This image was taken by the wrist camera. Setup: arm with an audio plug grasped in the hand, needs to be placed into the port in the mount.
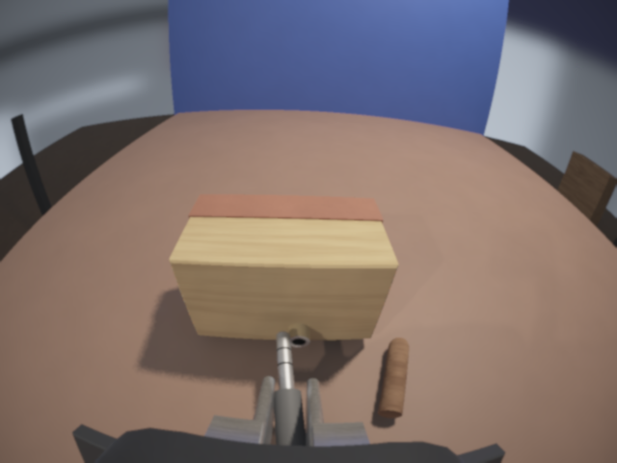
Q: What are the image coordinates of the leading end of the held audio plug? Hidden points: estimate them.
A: [282, 333]
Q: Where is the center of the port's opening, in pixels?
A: [298, 341]
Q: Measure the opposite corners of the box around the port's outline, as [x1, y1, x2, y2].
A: [291, 338, 306, 345]
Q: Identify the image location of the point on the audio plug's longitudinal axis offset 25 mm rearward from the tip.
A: [286, 382]
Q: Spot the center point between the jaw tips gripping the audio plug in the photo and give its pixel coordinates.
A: [290, 397]
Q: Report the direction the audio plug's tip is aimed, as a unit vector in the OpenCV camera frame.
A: [-0.11, -0.60, 0.79]
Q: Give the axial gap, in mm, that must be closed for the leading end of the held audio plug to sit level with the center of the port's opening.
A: 0.3 mm
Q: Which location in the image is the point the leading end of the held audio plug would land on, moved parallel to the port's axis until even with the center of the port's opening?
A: [282, 333]
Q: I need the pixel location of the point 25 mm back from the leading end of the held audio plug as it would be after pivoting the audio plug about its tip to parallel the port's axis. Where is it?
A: [281, 382]
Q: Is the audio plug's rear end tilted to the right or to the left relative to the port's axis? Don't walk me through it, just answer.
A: right
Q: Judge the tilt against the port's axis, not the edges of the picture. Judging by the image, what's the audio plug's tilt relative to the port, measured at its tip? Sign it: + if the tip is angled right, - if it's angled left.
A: -4°
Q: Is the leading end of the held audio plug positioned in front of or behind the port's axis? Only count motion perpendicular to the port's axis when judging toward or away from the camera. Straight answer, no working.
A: in front
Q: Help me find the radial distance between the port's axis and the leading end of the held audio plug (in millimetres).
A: 11.0 mm
